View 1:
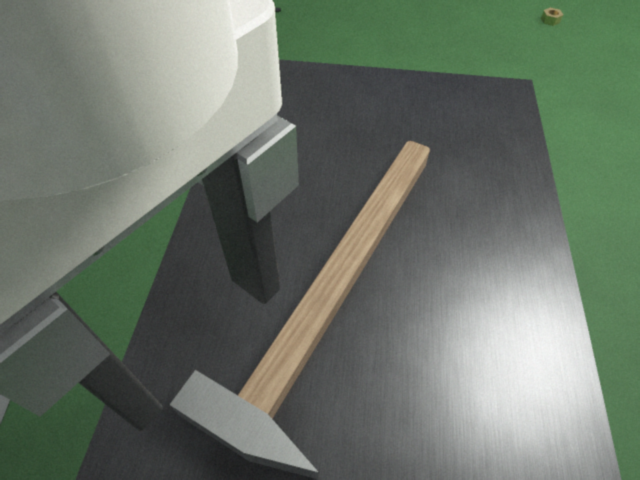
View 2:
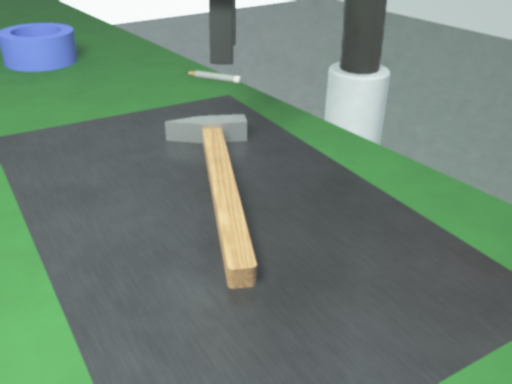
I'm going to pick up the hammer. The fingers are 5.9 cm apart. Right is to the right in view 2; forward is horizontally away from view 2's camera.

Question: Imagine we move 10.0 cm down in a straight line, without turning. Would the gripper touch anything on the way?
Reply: Yes
